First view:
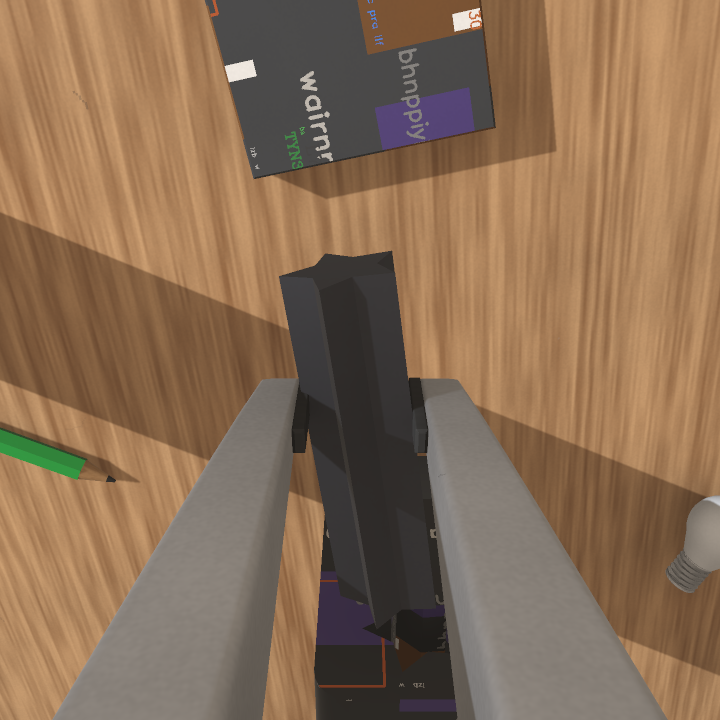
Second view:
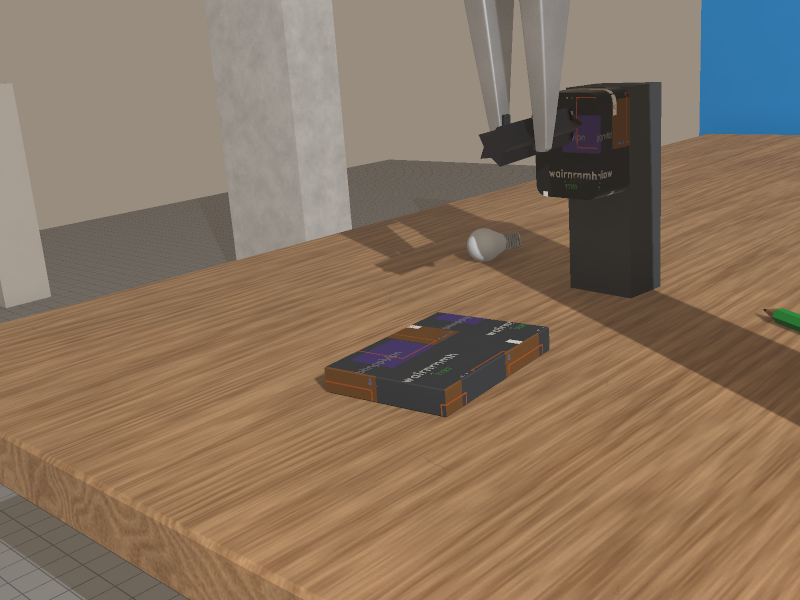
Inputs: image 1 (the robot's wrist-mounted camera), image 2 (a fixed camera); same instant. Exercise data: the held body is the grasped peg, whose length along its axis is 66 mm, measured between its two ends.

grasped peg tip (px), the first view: [391, 590]
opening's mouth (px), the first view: [416, 628]
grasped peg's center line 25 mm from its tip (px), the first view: [375, 485]
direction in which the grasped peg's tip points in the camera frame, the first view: [0.14, 0.90, 0.41]
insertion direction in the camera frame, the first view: [0.00, 0.89, 0.45]
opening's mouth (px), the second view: [566, 123]
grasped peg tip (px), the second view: [562, 125]
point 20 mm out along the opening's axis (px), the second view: [543, 127]
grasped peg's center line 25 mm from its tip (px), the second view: [538, 133]
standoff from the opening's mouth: 9.9 mm
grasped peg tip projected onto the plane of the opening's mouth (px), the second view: [574, 123]
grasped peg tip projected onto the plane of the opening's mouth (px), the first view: [390, 627]

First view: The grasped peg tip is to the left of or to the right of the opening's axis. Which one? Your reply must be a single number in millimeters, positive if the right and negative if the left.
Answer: -5.2

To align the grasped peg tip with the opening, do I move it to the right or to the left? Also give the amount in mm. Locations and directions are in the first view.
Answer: 5.2 mm right

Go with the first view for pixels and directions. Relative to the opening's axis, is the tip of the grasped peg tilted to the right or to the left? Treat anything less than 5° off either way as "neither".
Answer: right

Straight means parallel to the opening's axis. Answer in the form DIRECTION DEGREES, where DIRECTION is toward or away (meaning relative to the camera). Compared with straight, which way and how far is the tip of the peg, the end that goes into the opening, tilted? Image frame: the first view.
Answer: toward 2

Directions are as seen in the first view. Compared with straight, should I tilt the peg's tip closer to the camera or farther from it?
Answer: Farther from the camera.

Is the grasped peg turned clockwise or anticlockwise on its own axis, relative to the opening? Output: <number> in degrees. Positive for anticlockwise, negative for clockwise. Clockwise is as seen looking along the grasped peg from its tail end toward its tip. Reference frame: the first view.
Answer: 0

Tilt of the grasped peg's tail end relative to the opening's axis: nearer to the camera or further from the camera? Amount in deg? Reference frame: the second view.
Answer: 7° nearer

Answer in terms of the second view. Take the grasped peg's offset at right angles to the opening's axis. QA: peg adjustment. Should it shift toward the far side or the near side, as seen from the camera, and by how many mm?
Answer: Far side, 5.1 mm

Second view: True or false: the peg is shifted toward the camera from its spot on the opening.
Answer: True
